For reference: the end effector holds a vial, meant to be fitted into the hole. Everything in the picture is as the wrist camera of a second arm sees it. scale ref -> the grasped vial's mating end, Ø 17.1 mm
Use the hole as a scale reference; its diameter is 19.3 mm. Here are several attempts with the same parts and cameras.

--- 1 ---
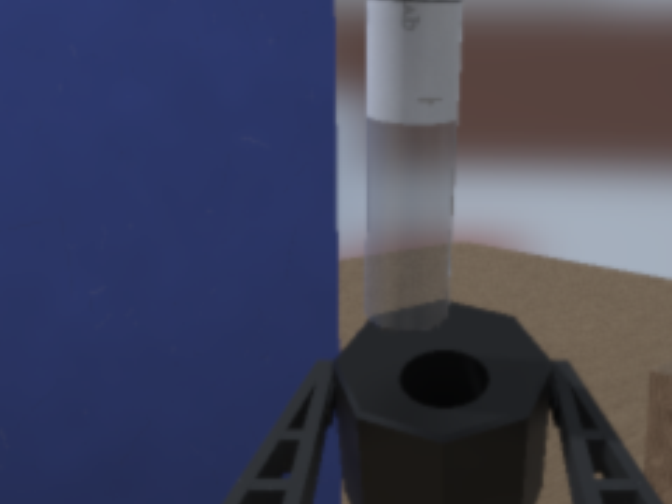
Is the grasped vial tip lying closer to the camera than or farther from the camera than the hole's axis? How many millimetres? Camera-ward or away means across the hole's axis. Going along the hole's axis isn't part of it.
Farther, 3 mm
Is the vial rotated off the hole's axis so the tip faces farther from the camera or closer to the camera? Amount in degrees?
Closer, 10 degrees
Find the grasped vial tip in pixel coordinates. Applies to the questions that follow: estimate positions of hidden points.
(406, 316)
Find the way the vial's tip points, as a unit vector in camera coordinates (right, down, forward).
[-0.04, 0.94, 0.34]

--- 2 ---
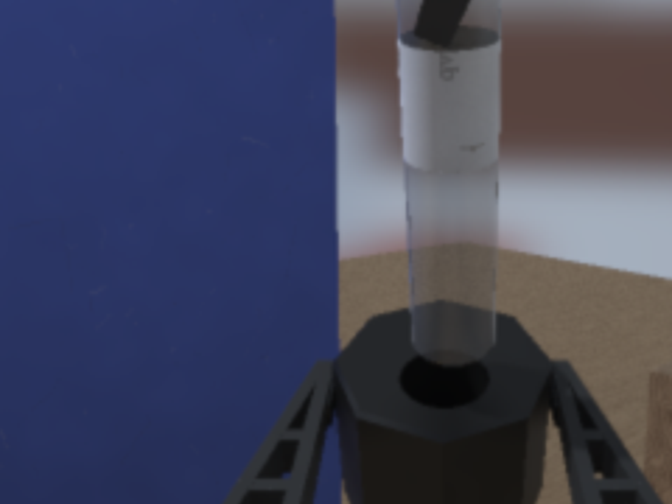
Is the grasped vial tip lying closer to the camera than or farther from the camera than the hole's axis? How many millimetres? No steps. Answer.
0 mm
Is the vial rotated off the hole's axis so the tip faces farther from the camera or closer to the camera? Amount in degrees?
Closer, 1 degree
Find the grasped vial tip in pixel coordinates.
(453, 342)
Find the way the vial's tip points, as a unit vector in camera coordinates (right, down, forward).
[0.02, 0.87, 0.48]

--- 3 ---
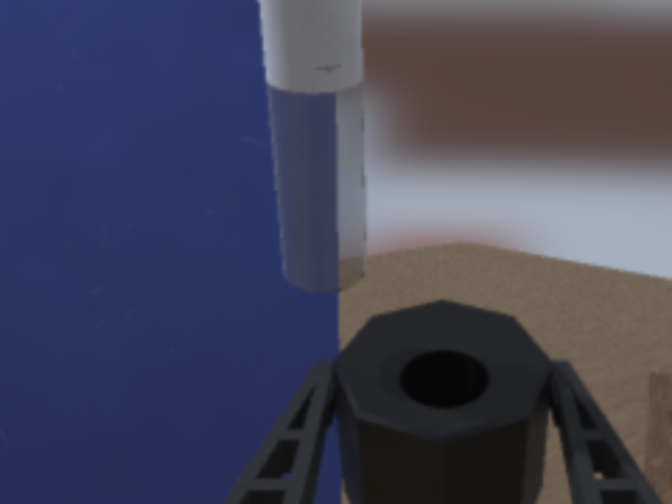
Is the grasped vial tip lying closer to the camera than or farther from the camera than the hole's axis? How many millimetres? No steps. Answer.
Farther, 10 mm
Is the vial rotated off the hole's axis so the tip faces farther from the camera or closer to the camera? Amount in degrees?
0 degrees
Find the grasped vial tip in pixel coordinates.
(325, 272)
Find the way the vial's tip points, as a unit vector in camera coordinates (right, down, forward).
[-0.03, 0.86, 0.50]

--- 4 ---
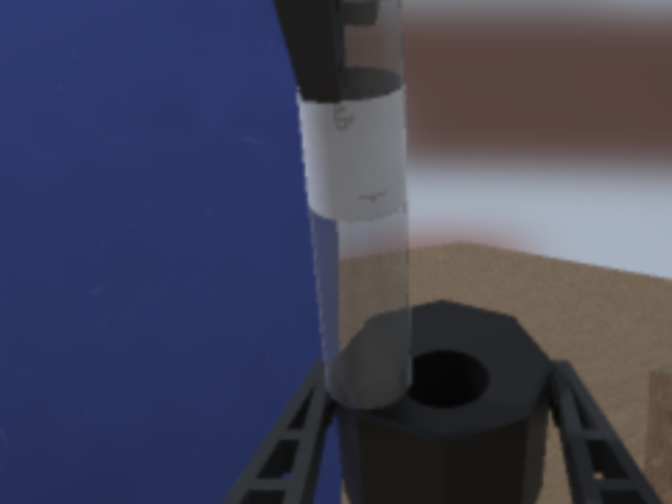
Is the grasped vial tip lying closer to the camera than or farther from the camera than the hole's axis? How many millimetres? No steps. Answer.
Closer, 6 mm
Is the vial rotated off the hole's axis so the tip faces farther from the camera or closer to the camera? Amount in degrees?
0 degrees
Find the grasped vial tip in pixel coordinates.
(369, 383)
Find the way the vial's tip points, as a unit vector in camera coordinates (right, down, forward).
[0.00, 0.87, 0.50]

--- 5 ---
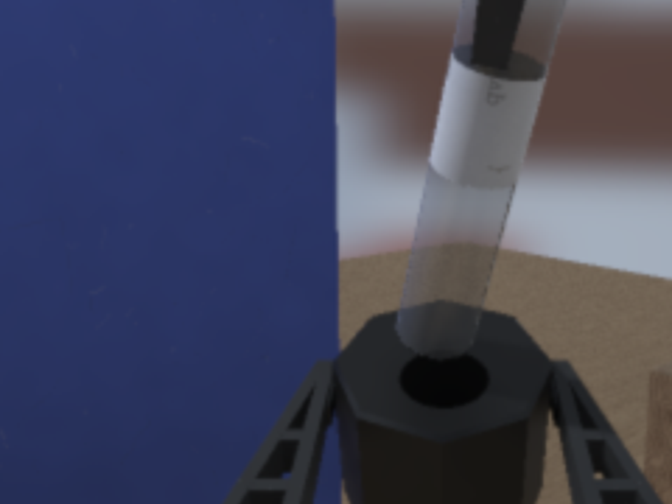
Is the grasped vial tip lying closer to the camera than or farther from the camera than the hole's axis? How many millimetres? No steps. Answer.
Farther, 8 mm
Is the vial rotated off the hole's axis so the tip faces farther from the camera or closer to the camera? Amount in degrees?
Farther, 3 degrees
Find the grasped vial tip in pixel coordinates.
(434, 335)
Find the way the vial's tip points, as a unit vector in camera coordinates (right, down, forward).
[-0.19, 0.83, 0.53]

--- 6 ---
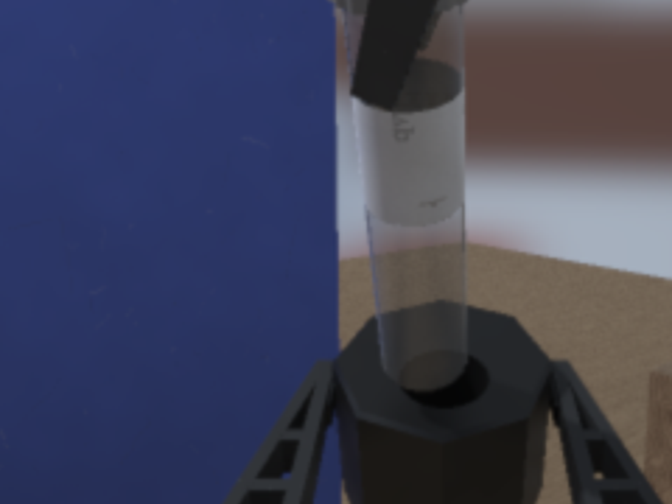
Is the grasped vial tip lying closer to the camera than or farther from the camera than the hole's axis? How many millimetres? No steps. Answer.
Closer, 4 mm
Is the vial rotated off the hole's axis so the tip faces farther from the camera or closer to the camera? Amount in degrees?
Farther, 10 degrees
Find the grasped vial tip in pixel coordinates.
(424, 360)
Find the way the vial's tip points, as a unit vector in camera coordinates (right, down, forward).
[0.03, 0.76, 0.64]

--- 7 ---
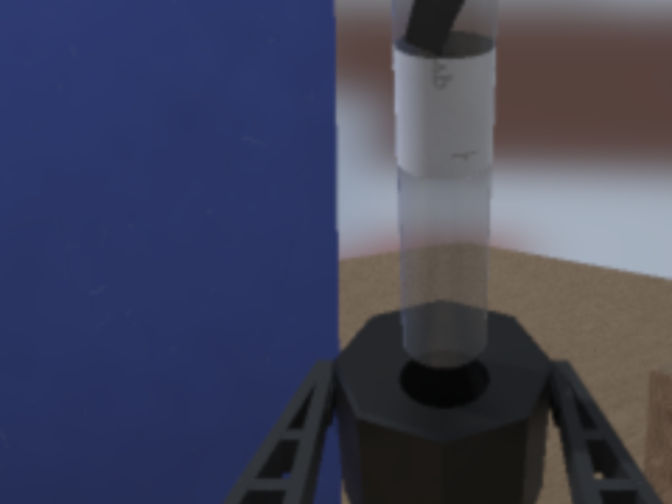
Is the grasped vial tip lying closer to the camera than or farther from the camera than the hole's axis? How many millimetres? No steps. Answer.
0 mm
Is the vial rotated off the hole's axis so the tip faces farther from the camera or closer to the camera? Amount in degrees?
0 degrees
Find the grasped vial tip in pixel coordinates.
(444, 344)
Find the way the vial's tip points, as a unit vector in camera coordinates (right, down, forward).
[0.00, 0.87, 0.50]

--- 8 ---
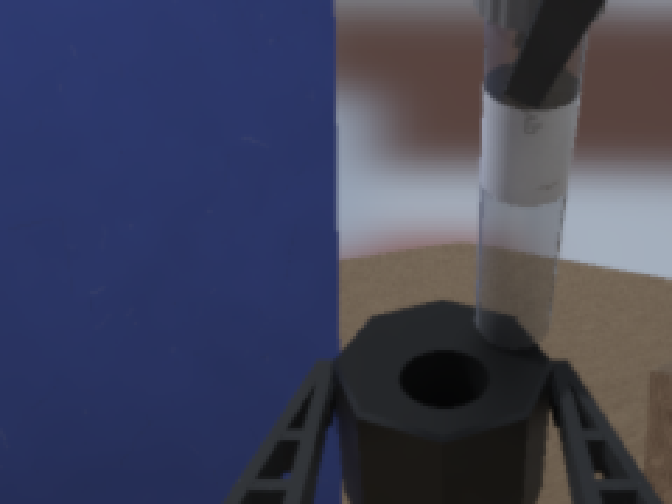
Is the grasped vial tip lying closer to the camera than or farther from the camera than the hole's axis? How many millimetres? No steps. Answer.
Farther, 18 mm
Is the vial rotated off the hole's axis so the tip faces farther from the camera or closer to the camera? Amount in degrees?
Farther, 12 degrees
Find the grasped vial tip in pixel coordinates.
(512, 323)
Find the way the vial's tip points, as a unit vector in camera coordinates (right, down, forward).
[0.00, 0.74, 0.67]
